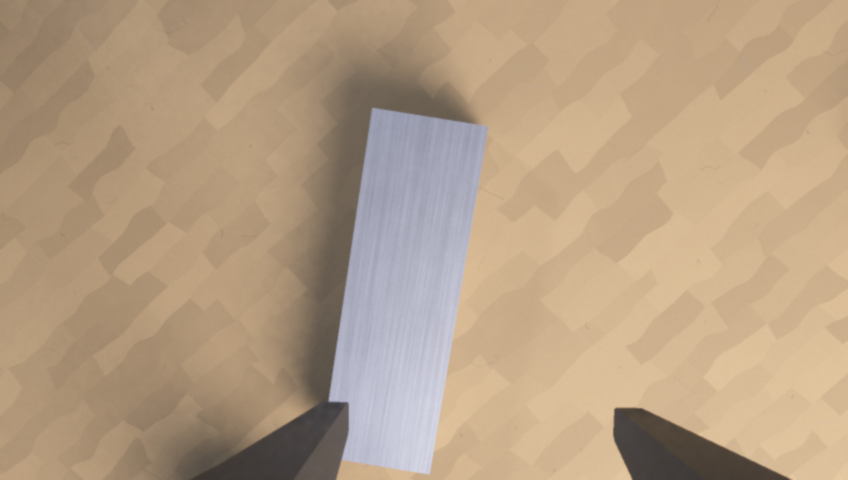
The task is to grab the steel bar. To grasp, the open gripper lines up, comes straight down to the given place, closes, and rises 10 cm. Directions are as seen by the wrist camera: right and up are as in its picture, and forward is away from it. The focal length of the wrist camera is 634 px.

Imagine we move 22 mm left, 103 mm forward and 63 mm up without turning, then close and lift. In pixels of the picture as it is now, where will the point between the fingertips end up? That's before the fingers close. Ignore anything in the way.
(404, 195)

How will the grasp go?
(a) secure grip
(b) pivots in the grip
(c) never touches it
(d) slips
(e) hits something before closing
b

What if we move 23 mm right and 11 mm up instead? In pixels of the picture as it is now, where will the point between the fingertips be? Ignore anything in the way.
(571, 374)

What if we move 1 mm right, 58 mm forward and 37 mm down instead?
(468, 478)

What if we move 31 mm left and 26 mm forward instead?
(366, 394)

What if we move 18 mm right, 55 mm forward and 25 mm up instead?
(518, 298)

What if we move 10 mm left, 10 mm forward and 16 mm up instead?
(437, 349)

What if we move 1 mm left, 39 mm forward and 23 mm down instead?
(464, 458)

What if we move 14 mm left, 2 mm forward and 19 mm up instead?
(422, 343)
